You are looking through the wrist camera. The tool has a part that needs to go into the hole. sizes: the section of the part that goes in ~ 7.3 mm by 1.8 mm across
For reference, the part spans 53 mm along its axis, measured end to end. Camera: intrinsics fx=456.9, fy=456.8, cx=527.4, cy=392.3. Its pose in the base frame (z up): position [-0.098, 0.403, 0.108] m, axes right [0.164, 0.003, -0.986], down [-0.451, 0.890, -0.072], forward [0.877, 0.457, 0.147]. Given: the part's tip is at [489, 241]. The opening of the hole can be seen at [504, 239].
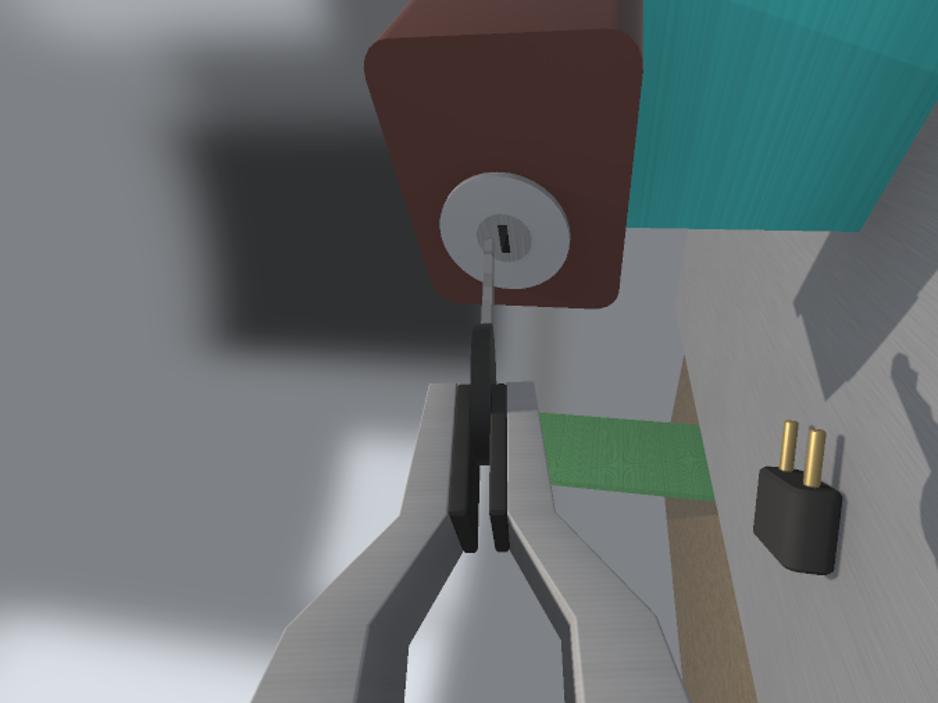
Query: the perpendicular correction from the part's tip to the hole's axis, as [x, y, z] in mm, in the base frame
[2.0, 3.7, -1.6]
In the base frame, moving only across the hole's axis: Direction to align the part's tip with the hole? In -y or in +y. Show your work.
Move right ≈ 3.0 mm, along [0.17, 0.32, -0.93]
Move away from the camera ≈ 3.3 mm, along [0.43, 0.83, 0.36]
y: 3.0 × 0.32 + 3.3 × 0.83 = 3.7 mm
Answer: +y
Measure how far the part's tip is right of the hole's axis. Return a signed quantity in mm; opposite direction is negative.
-3.0
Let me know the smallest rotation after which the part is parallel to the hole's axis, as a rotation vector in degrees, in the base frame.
[5, 9, 1]
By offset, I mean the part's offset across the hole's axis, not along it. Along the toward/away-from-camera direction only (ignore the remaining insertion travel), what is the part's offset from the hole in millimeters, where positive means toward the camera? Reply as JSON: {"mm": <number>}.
{"mm": 3.3}
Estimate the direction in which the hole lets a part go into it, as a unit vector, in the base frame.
[0.89, -0.47, 0.00]
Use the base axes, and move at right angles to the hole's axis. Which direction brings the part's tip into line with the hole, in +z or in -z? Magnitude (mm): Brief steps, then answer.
Move right ≈ 3.0 mm, along [0.17, 0.32, -0.93]
Move away from the camera ≈ 3.3 mm, along [0.43, 0.83, 0.36]
z: 3.0 × -0.93 + 3.3 × 0.36 = -1.6 mm
Answer: 1.6 mm -z
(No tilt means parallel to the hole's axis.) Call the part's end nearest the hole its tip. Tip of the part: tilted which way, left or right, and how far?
10° to the left
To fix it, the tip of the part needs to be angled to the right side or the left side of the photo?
It needs to be angled to the right side.
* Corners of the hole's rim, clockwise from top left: [497, 224], [507, 225], [510, 252], [501, 252]
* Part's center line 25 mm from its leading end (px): [487, 325]
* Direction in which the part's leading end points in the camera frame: [-0.03, -0.82, 0.57]
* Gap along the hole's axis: 6.8 mm
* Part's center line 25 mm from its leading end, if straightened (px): [464, 323]
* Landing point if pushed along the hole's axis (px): [495, 223]
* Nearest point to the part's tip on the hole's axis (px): [499, 257]
